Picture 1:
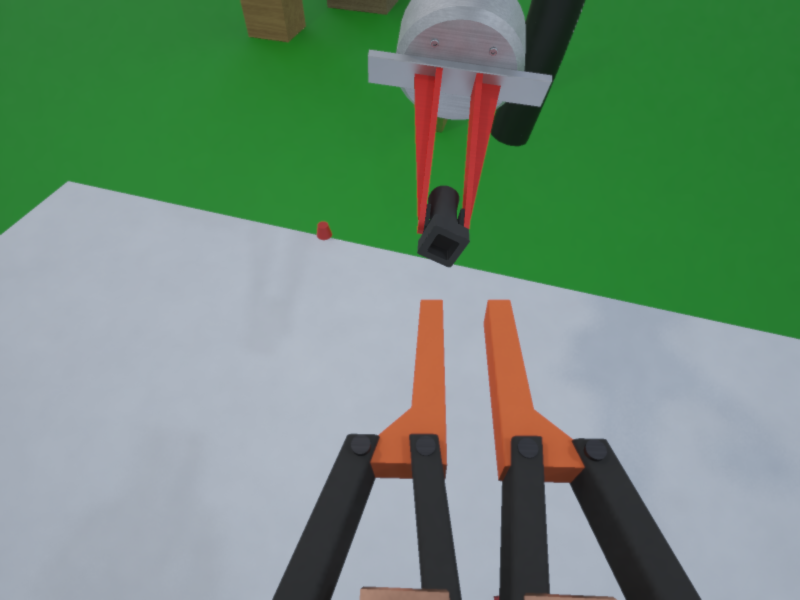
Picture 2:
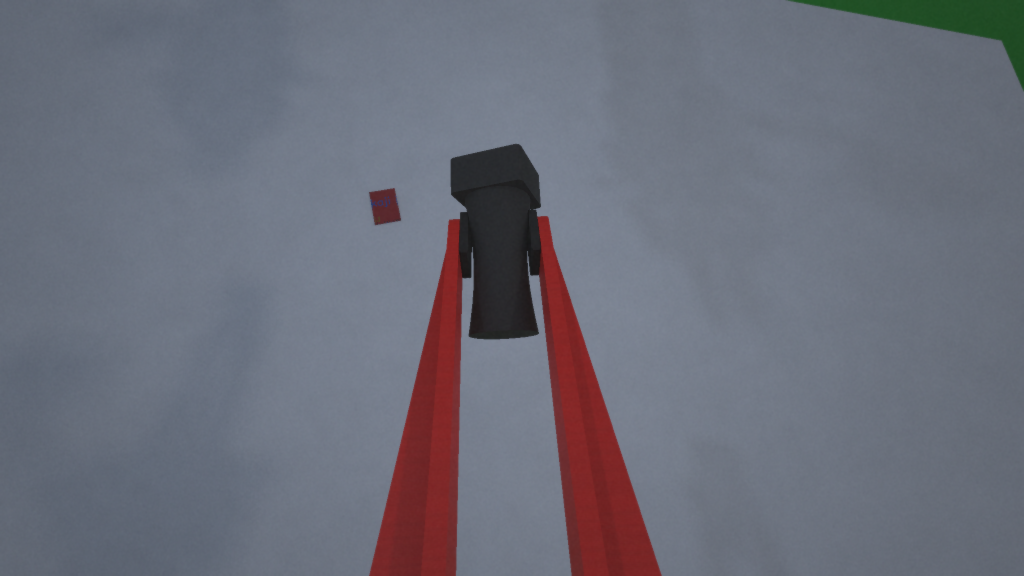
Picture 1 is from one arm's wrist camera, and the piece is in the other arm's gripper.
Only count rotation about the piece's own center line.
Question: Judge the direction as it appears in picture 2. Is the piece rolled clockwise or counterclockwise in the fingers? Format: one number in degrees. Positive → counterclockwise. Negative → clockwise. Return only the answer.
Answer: 20
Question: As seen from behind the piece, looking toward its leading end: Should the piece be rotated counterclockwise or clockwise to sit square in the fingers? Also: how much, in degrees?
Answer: Clockwise, 20 degrees
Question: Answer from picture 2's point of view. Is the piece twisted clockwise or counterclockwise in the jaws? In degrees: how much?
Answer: Counterclockwise, 20 degrees
